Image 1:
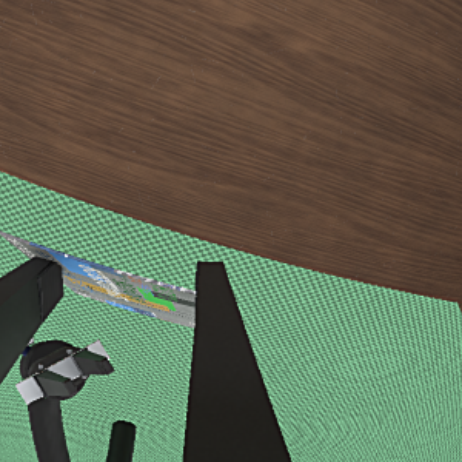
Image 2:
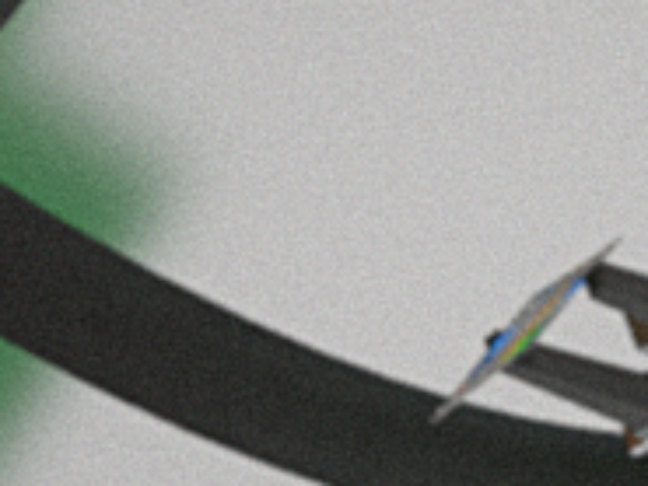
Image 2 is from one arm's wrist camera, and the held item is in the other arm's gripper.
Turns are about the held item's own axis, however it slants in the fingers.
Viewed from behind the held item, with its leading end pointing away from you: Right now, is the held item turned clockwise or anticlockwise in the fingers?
clockwise
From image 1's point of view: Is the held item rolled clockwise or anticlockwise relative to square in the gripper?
clockwise
